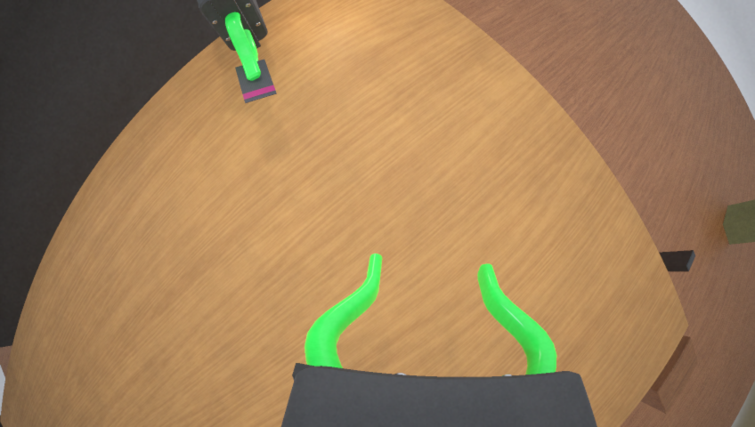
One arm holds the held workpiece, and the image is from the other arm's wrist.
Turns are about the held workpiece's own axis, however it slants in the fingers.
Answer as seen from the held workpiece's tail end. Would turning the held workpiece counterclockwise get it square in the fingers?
No
